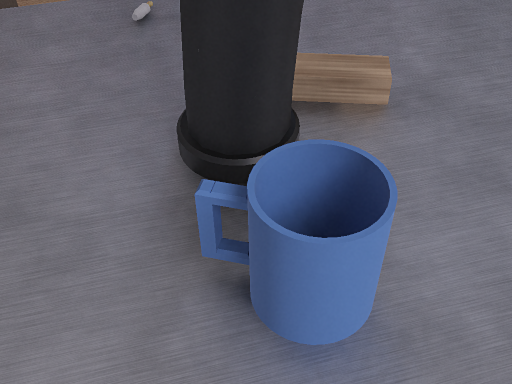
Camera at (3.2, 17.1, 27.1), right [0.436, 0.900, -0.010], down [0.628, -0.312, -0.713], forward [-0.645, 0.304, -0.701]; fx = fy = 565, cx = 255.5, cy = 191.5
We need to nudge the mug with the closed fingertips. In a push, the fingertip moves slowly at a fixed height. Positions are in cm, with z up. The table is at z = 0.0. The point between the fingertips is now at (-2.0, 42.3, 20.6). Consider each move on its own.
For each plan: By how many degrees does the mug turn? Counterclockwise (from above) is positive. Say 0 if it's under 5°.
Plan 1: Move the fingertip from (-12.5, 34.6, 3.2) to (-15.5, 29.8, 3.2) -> 31
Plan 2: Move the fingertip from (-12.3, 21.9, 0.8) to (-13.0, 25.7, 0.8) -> 0
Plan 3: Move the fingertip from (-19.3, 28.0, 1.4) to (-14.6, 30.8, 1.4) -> -41
